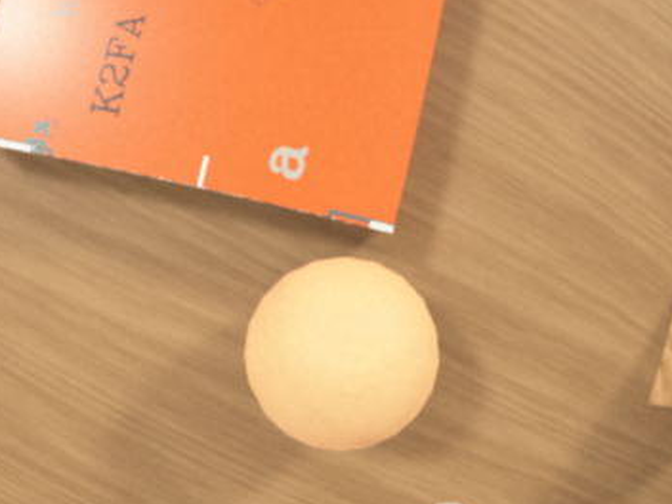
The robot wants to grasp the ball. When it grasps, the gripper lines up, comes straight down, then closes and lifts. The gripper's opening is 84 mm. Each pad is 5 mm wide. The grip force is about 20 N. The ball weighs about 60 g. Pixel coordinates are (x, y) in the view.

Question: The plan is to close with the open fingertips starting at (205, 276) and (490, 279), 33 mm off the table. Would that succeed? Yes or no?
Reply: No
